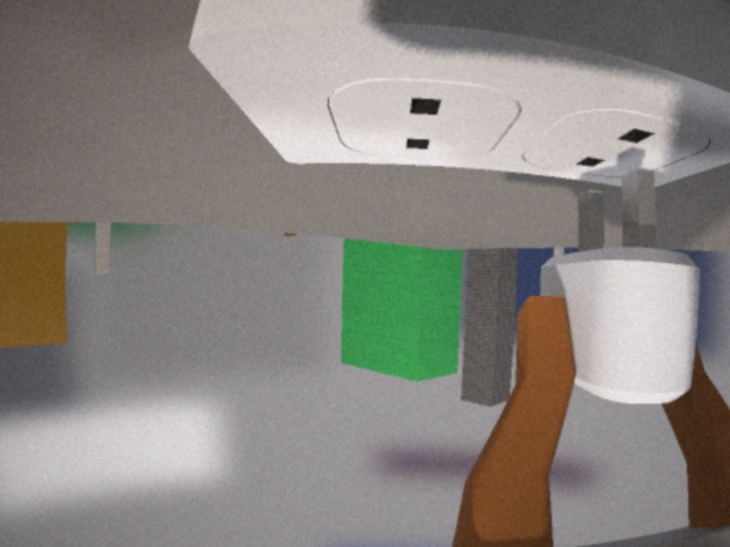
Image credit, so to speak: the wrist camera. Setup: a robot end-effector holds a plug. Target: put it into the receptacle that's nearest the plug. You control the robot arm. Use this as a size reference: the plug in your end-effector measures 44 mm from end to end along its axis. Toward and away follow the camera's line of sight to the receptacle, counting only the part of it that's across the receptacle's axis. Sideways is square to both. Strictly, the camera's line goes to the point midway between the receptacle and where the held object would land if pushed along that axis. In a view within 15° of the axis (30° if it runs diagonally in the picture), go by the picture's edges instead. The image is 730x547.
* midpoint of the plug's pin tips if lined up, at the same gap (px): (612, 183)
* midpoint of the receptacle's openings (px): (610, 150)
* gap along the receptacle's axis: 8 mm
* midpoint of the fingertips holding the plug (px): (606, 310)
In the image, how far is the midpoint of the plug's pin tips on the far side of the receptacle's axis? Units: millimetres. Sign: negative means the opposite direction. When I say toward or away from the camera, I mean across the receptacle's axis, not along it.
0
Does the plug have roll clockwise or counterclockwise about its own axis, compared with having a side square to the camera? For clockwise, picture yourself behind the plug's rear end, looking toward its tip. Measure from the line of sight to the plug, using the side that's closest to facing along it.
clockwise
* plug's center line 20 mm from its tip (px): (611, 272)
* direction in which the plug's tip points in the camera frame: [0.03, -0.99, -0.10]
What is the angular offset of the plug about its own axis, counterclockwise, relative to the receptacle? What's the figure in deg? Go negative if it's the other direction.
0
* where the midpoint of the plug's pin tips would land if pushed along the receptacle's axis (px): (610, 150)
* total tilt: 0°
